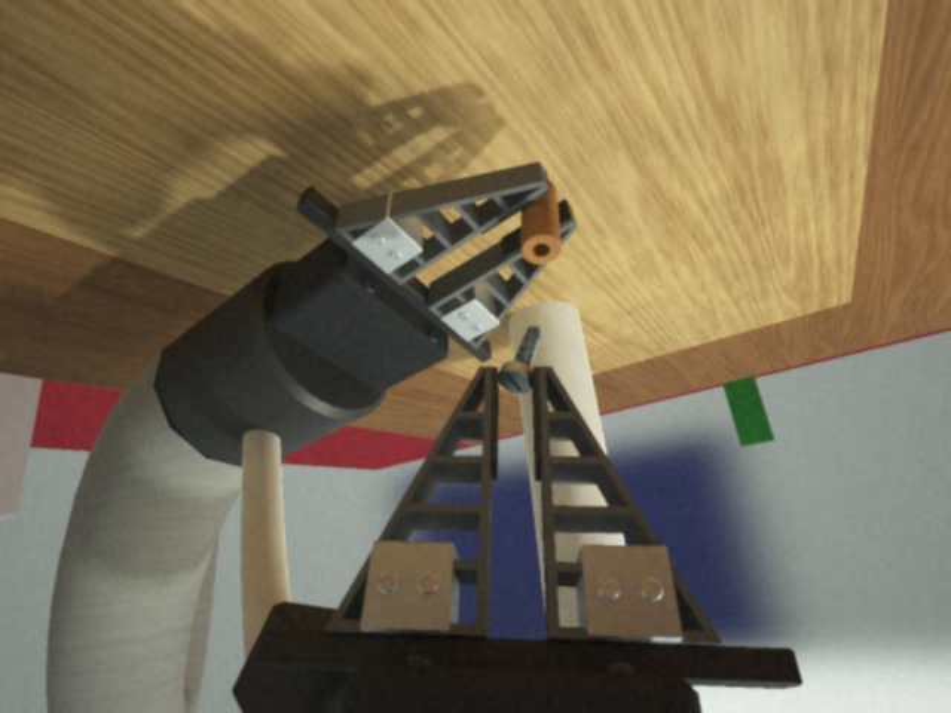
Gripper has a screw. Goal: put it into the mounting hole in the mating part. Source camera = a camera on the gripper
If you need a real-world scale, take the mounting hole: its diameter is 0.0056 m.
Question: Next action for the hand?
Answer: Swing the screw's tail end 16° right and 12° farther from the camera, pivoting on its tip. Shift the screw 0.30 cm right and 0.84 cm closer to the camera. Then slide it straight in.

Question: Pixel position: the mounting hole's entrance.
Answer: [541, 250]

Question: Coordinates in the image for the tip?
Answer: [535, 331]

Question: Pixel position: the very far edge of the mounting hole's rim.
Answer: [541, 257]

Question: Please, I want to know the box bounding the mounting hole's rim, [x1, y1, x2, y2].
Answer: [532, 243, 550, 257]

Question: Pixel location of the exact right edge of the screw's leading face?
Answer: [543, 332]

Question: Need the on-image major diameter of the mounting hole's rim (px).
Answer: 18 px

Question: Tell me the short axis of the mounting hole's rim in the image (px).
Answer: 14 px

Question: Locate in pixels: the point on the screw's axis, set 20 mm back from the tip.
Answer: [515, 377]

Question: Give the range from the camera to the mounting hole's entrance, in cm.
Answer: 16.3 cm

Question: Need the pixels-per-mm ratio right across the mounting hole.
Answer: 3.3

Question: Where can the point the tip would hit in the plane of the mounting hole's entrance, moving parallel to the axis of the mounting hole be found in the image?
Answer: [532, 270]

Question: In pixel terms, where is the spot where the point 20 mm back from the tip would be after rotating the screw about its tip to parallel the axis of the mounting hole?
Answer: [537, 389]

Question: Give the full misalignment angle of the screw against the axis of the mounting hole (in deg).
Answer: 20°
